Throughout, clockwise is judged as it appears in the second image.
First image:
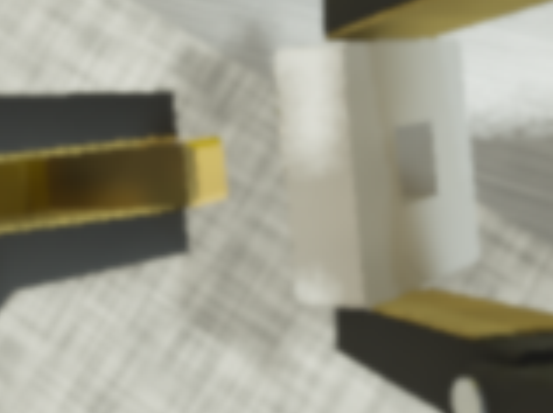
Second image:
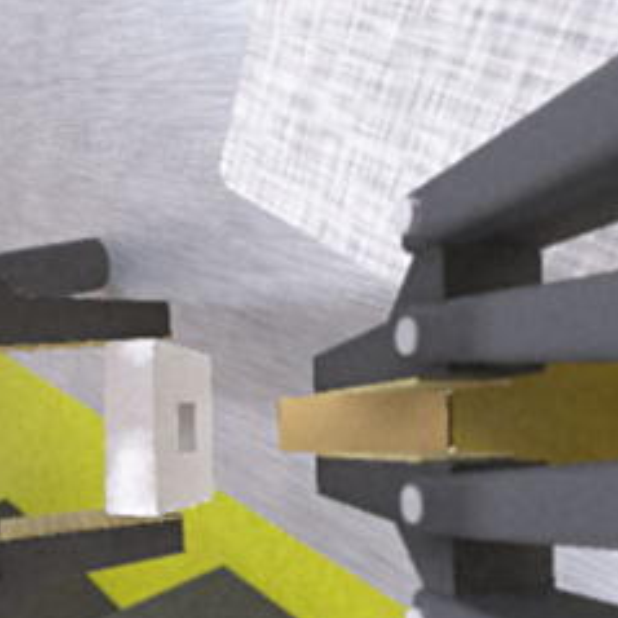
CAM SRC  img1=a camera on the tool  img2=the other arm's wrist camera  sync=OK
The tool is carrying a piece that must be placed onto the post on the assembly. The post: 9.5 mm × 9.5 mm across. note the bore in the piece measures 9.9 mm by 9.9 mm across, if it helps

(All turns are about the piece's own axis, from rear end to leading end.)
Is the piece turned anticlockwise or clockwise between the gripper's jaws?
Clockwise
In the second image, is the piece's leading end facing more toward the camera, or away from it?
Toward
